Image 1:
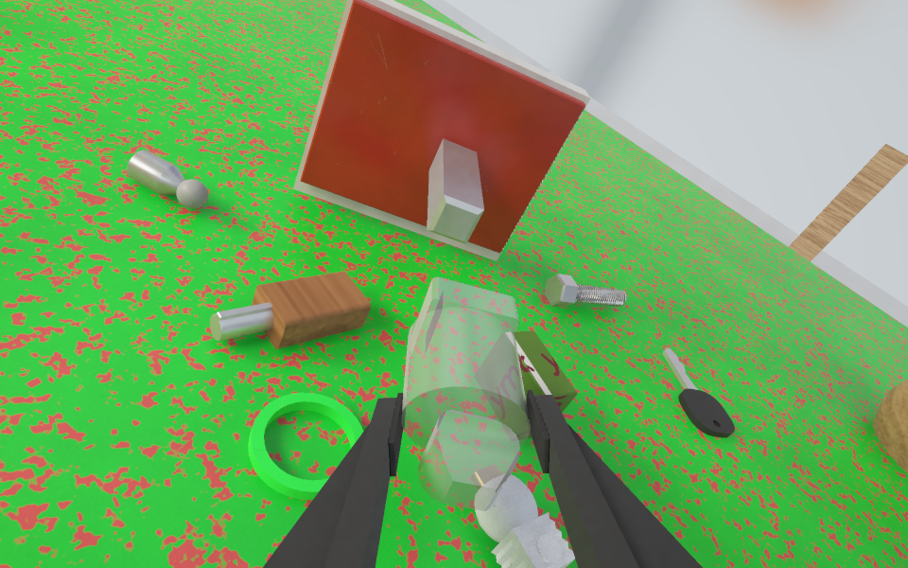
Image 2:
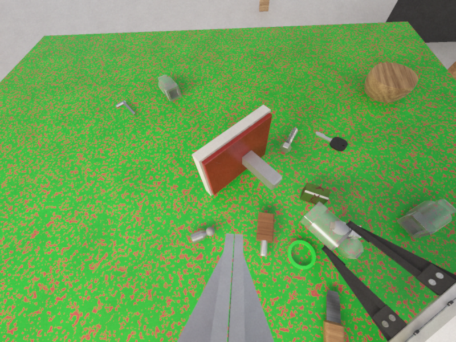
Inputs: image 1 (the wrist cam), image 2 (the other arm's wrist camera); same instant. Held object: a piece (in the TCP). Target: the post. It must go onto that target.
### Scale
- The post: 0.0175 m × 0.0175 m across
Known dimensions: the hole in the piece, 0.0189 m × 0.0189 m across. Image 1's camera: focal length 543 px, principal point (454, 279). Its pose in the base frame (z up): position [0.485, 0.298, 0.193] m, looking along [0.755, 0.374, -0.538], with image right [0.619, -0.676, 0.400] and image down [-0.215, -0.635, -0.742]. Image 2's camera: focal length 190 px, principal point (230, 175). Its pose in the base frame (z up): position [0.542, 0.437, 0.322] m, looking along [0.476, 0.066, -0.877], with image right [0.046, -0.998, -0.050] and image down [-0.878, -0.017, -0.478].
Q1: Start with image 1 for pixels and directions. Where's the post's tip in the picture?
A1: (455, 222)

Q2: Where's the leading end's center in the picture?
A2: (461, 319)

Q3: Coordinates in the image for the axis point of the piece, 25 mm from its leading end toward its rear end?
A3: (463, 372)

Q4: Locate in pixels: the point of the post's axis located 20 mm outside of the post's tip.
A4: (456, 250)

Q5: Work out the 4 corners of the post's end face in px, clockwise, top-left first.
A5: (446, 203), (477, 214), (463, 241), (433, 230)

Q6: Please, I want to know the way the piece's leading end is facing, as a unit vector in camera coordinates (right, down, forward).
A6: [-0.02, -0.55, 0.84]

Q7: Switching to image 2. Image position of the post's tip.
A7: (277, 184)

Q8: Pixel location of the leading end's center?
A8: (309, 211)

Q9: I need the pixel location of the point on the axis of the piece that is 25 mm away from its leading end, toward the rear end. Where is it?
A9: (326, 226)

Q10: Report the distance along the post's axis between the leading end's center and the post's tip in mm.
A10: 50.9 mm

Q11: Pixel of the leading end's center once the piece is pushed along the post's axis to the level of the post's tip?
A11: (278, 184)

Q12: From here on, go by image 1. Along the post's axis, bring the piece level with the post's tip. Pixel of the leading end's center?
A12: (457, 237)

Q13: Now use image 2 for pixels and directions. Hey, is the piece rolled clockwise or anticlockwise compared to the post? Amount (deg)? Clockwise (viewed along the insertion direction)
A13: 5° anticlockwise

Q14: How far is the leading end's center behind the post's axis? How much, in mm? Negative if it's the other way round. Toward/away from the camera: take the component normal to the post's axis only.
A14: 6.9

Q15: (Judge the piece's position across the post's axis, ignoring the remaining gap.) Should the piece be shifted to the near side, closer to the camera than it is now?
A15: Yes

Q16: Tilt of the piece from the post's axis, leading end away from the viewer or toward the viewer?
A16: Away

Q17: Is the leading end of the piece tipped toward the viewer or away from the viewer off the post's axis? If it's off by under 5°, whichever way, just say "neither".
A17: neither

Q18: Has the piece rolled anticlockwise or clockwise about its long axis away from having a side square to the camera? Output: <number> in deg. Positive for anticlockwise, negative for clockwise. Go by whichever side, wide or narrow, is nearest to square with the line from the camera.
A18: -20

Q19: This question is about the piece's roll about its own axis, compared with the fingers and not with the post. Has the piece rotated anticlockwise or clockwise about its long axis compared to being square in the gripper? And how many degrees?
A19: 18° clockwise

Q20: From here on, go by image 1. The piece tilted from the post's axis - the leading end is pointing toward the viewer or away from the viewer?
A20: Away
